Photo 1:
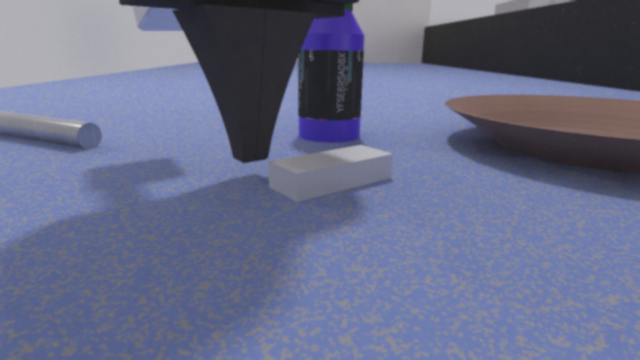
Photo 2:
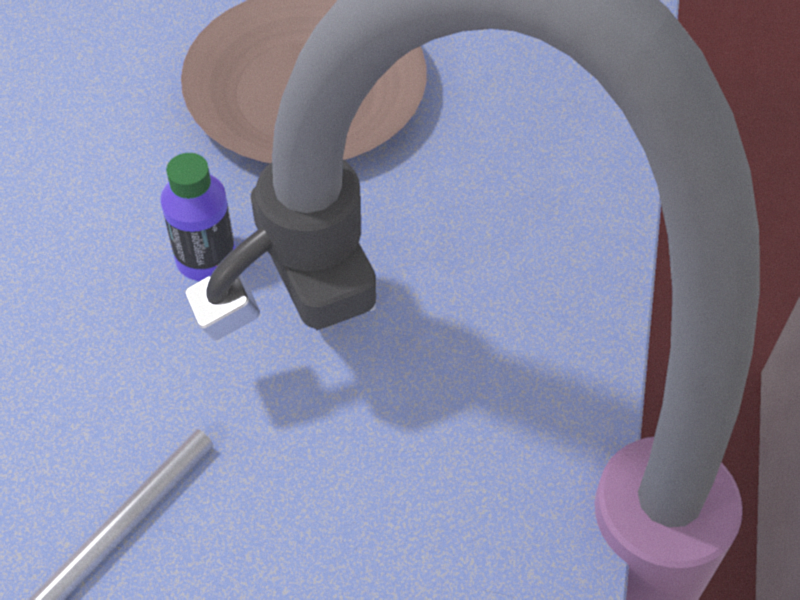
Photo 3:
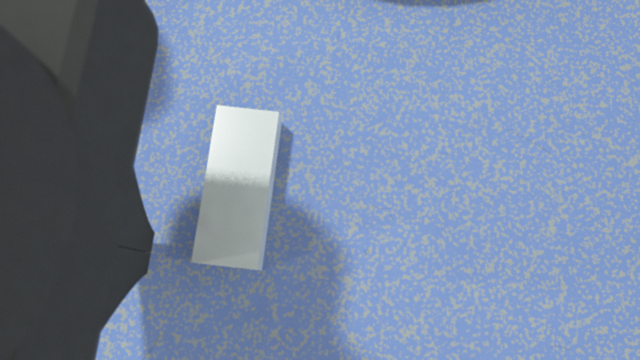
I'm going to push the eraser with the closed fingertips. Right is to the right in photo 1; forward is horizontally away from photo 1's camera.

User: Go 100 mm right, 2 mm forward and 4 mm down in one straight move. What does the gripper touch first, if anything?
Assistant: The eraser
